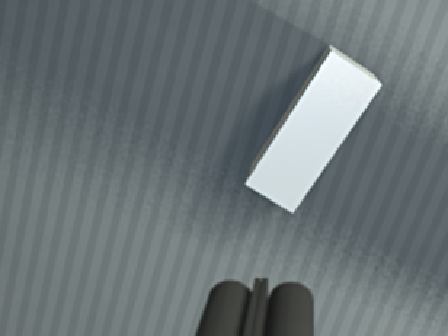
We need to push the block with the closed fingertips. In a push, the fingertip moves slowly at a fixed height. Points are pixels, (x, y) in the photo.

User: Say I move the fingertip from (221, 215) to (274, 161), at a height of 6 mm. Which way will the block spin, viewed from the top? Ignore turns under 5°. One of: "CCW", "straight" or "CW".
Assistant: straight
